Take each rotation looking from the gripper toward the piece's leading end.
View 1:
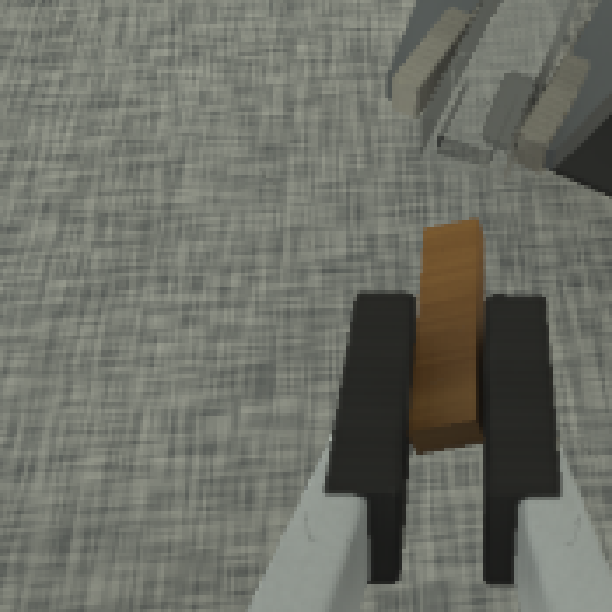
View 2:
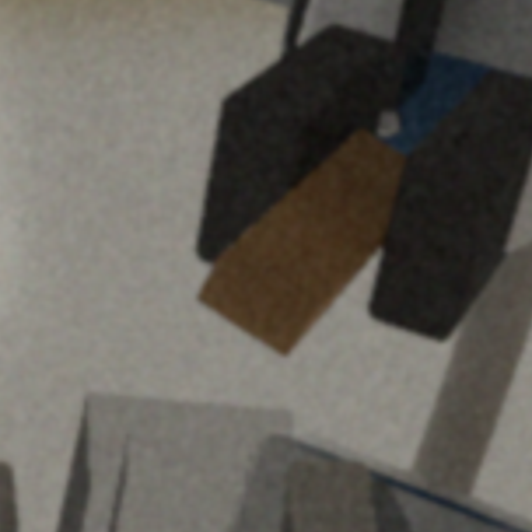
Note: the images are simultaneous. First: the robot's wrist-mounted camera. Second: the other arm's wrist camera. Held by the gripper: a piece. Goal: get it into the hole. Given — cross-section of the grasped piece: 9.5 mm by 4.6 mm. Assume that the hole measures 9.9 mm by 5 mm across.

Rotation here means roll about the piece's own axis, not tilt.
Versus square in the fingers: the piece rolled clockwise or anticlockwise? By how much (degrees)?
anticlockwise, 15.9°
